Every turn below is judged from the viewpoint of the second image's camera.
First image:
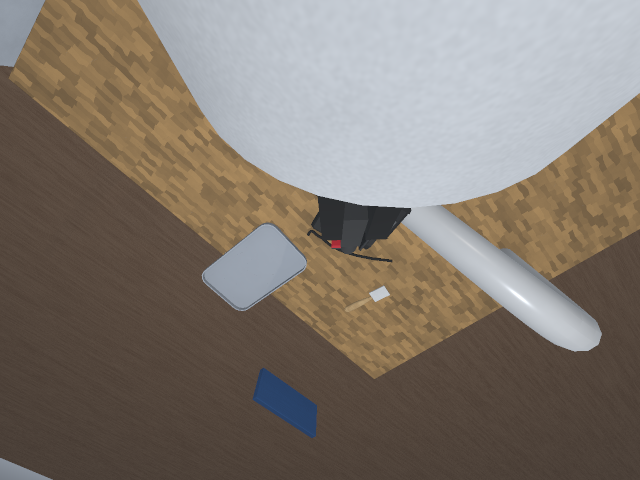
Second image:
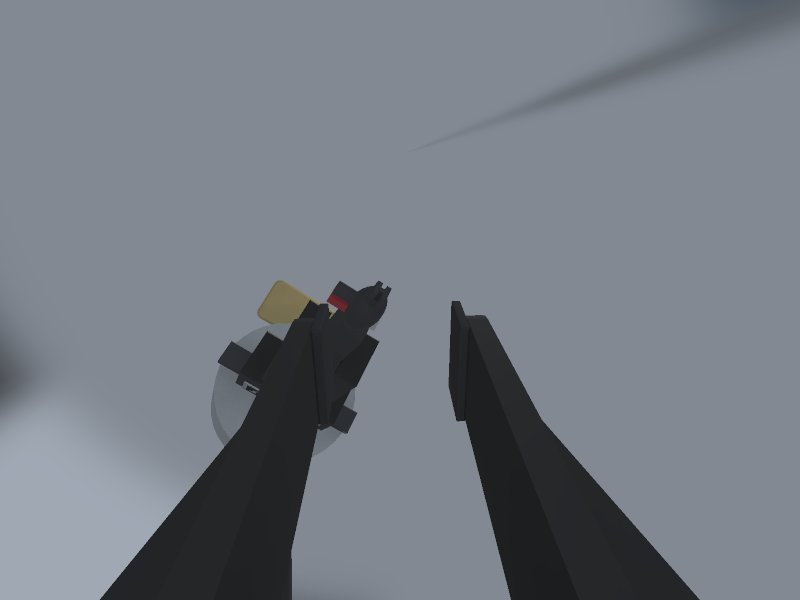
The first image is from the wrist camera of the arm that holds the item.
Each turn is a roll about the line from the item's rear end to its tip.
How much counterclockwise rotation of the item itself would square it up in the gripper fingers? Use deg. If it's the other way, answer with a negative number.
0
